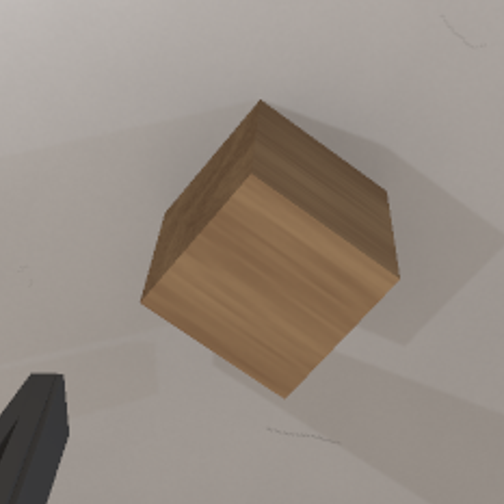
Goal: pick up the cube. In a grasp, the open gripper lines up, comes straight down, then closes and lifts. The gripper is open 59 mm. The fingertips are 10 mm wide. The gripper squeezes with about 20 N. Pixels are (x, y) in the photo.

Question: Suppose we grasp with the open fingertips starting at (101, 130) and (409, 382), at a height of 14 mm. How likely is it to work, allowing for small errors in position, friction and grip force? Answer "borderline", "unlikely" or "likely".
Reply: likely
